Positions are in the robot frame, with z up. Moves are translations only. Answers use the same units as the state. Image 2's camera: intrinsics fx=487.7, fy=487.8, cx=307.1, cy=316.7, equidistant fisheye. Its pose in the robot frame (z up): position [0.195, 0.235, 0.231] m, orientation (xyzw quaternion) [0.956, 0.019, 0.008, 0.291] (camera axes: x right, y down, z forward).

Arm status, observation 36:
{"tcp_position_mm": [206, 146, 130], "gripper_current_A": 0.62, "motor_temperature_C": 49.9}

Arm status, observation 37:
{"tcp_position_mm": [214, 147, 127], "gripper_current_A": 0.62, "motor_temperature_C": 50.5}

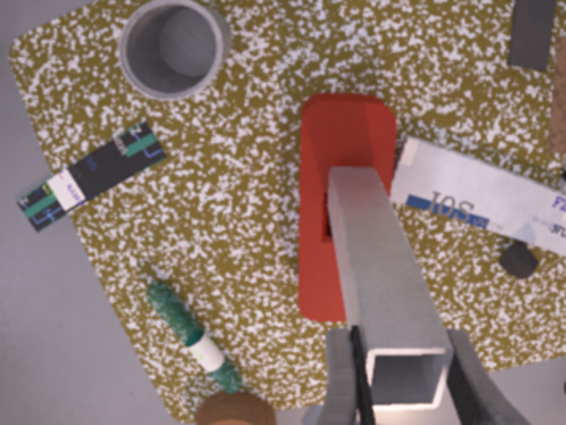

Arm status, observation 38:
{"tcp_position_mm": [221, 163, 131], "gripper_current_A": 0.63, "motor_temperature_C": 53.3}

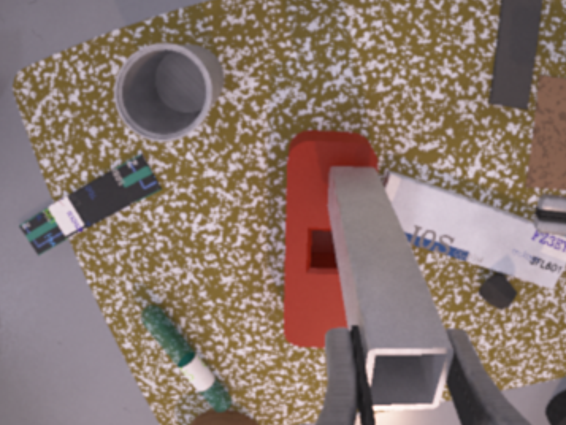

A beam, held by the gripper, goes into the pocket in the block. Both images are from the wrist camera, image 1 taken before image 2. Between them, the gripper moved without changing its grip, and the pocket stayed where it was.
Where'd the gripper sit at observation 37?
[214, 147, 127]
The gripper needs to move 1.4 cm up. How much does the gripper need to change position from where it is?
[0, 0, 14]
